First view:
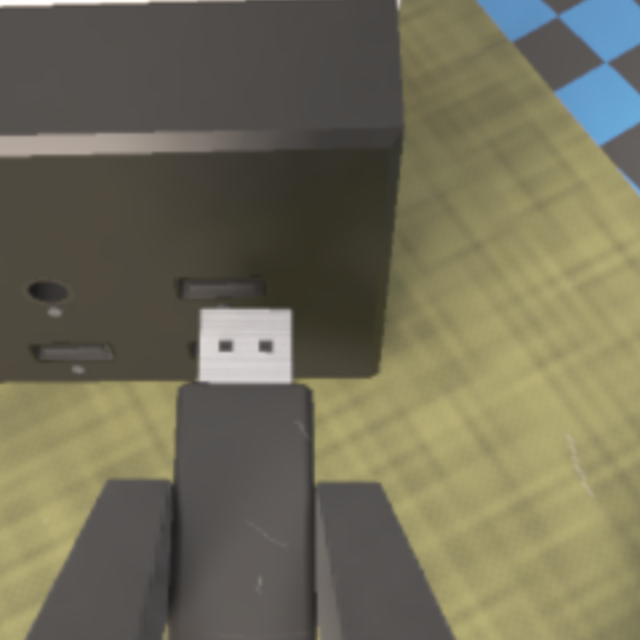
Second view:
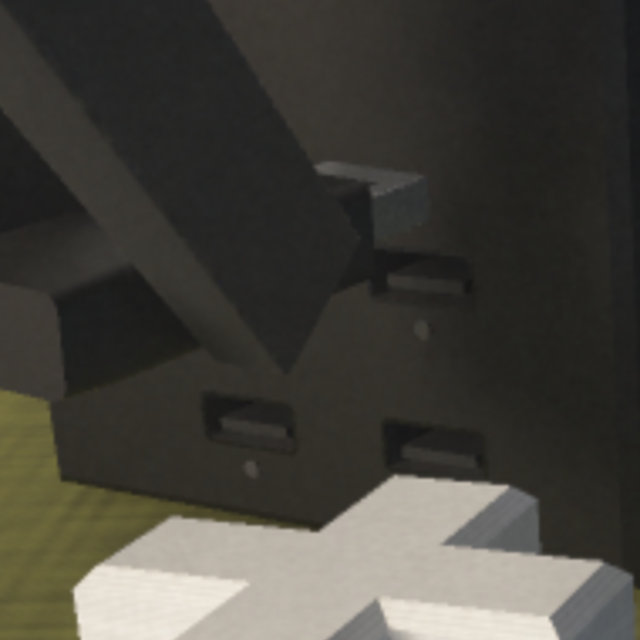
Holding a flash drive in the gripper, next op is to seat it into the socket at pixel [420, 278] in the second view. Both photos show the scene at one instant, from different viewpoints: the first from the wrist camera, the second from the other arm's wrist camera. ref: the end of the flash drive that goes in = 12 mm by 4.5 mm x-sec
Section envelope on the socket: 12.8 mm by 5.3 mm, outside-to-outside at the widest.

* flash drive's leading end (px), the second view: [378, 191]
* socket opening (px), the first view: [221, 288]
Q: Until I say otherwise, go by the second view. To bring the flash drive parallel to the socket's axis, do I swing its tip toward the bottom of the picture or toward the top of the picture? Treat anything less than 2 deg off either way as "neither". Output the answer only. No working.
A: neither
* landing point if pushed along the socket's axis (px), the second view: [447, 166]
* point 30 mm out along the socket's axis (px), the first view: [216, 478]
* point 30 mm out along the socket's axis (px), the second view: [234, 357]
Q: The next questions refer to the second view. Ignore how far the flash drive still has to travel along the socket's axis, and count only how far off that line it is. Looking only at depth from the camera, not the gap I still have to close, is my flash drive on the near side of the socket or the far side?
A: It's on the near side.
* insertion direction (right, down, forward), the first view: [0.01, -0.90, 0.43]
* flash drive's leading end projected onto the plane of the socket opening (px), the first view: [247, 243]
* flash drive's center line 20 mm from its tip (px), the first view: [244, 455]
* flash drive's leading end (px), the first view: [246, 316]
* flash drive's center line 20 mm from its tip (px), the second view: [245, 239]
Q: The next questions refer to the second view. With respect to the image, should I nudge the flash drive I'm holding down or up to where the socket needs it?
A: down
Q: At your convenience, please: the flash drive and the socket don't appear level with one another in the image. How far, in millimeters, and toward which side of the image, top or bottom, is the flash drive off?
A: Toward the top, 9.4 mm
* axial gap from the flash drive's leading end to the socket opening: 11.6 mm
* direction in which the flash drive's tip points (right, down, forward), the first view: [0.01, -0.90, 0.43]
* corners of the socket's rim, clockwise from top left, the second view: [368, 248], [469, 258], [473, 308], [372, 297]
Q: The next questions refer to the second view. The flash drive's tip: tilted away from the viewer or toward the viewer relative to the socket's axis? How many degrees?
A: 0 deg
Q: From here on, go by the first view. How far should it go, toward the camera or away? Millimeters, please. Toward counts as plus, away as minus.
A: -12.1 mm
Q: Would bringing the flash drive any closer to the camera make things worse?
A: Yes
